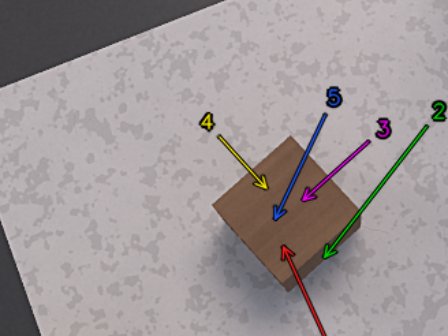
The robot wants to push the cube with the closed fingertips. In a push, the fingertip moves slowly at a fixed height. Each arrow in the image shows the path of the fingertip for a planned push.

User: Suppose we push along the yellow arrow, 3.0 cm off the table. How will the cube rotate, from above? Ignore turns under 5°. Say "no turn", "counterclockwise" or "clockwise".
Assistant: no turn
